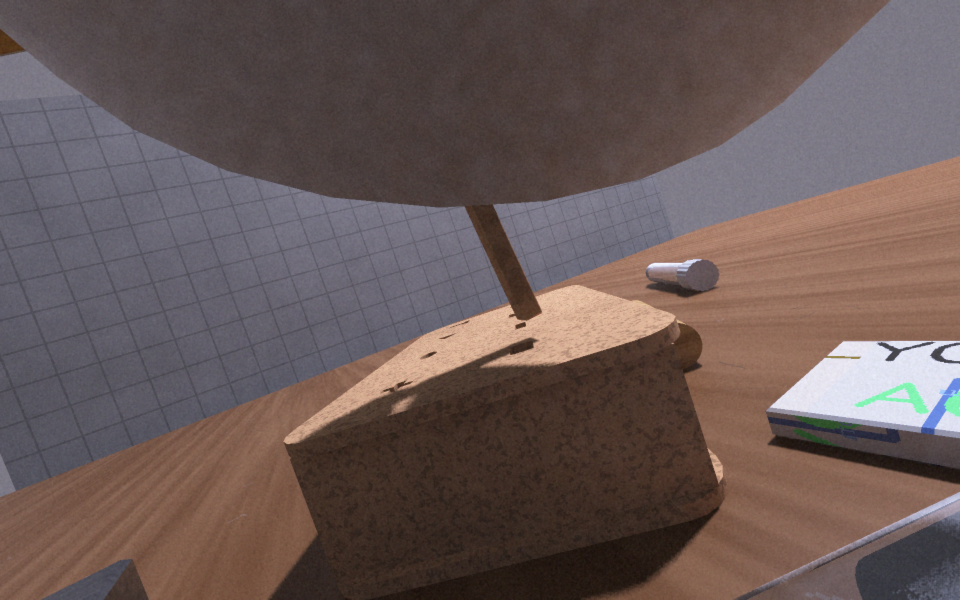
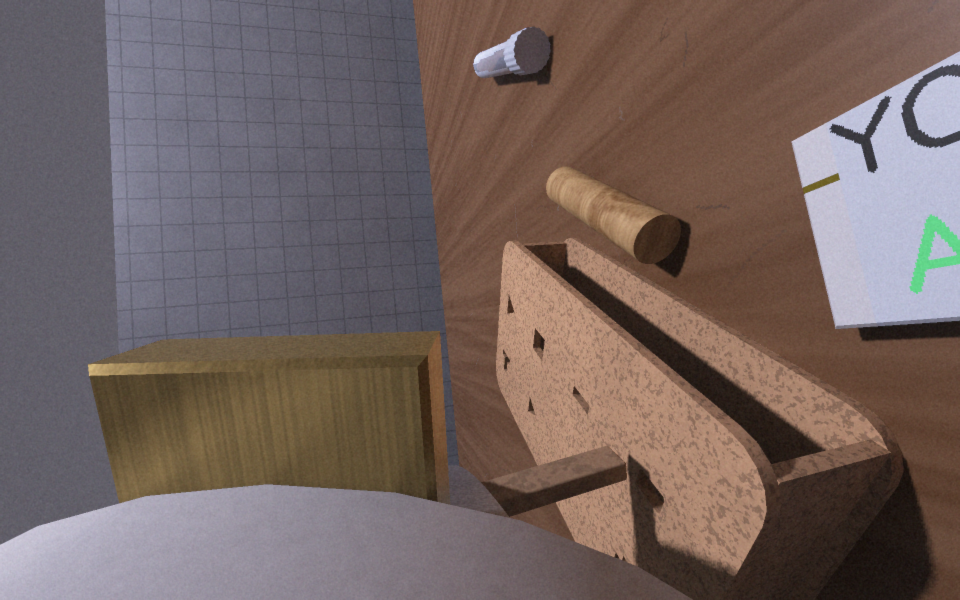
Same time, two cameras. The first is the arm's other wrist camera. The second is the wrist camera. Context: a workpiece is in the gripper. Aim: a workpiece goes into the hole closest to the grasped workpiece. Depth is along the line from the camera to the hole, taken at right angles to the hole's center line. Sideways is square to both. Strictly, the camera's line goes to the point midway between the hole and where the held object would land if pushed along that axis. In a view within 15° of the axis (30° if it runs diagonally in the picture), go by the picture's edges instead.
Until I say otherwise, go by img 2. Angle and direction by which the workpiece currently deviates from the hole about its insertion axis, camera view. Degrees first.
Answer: 15.9° counterclockwise

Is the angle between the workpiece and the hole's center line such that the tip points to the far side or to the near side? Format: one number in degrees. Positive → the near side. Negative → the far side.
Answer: 5.2

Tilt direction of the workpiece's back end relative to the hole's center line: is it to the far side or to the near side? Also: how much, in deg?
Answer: far side, 5.2°

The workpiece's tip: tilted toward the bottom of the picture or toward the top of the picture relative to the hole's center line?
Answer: up

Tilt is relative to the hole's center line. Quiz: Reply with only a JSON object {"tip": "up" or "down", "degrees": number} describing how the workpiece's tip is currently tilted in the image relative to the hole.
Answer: {"tip": "up", "degrees": 3.5}

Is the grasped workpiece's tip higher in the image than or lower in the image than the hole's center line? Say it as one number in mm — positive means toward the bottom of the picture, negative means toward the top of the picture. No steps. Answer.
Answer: -6.9

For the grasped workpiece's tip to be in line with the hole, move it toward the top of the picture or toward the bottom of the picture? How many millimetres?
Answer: down, 6.9 mm
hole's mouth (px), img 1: (521, 347)
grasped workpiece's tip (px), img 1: (529, 317)
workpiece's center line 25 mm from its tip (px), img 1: (482, 215)
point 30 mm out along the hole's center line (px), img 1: (475, 211)
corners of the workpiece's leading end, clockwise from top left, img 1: (519, 320), (532, 313), (541, 313), (527, 320)
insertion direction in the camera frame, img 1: [0.32, 0.94, 0.05]
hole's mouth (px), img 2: (649, 490)
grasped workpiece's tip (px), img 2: (617, 461)
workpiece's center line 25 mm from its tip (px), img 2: (511, 493)
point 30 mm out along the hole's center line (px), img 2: (519, 522)
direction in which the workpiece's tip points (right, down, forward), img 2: [0.96, -0.18, 0.20]
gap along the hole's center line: 4.8 mm
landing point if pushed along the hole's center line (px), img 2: (636, 457)
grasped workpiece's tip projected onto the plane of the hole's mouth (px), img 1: (536, 337)
